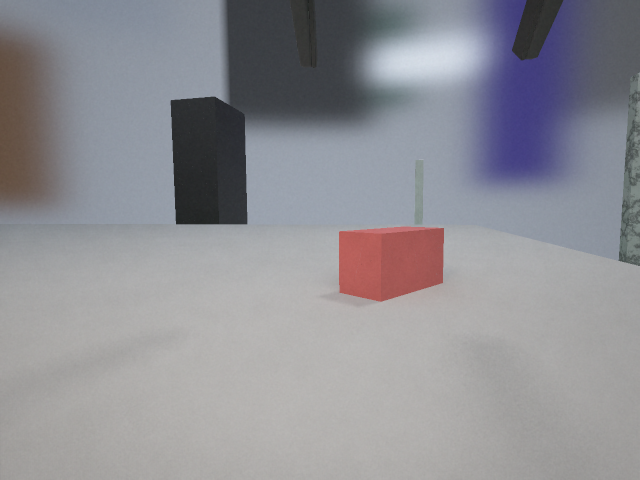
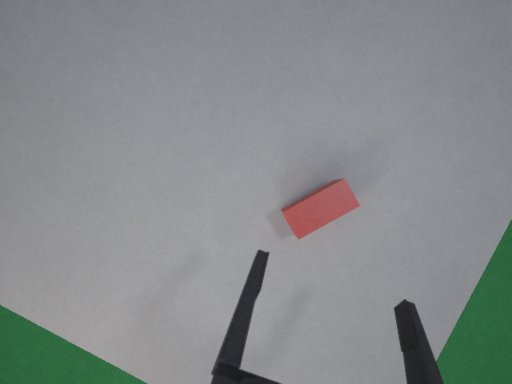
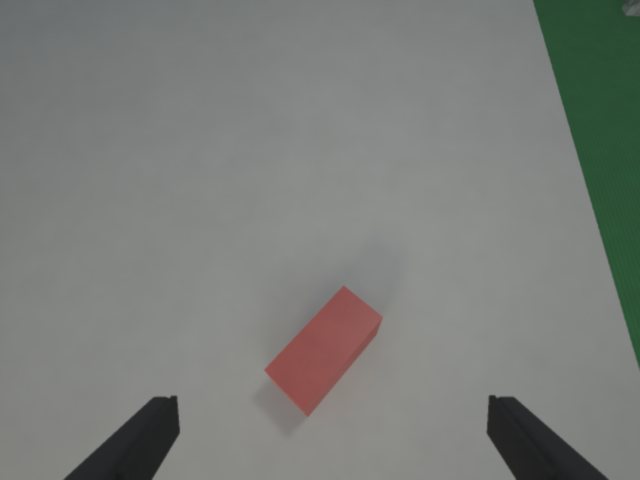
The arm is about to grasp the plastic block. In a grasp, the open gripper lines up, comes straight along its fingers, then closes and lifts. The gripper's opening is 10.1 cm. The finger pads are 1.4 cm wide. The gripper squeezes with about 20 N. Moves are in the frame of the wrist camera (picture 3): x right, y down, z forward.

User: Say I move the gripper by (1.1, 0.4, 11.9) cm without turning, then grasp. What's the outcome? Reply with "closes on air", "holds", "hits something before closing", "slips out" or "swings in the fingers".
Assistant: holds
